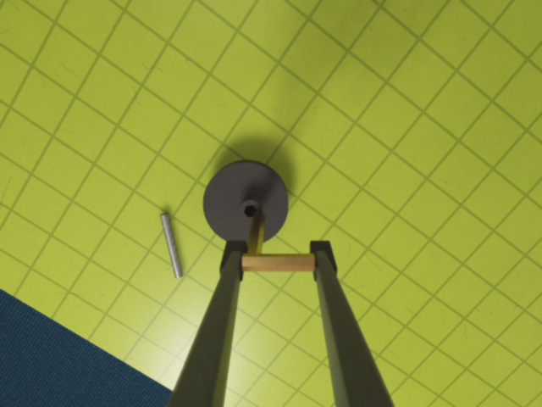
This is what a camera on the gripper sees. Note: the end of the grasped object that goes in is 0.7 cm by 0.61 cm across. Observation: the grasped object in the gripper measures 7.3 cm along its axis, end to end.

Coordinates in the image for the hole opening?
(250, 211)
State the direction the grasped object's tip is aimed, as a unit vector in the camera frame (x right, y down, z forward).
[0.00, -0.25, 0.97]
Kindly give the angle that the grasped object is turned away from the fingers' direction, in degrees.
9
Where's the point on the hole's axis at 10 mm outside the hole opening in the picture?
(249, 215)
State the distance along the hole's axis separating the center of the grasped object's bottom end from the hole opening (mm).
2.2
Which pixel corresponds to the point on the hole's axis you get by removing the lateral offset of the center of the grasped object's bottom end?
(250, 212)
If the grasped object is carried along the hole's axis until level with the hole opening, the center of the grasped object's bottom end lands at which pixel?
(259, 214)
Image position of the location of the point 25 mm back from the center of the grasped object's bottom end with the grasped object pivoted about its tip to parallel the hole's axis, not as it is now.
(256, 228)
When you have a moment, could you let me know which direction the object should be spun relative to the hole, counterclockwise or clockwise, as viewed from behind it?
Counterclockwise
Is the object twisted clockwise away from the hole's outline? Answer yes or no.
Yes
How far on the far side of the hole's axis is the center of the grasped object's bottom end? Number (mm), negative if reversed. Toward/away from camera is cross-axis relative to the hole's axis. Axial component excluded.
0.6
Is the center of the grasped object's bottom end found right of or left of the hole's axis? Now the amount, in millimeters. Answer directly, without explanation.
5.5 mm right
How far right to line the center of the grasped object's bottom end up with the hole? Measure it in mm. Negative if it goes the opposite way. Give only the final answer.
-5.5
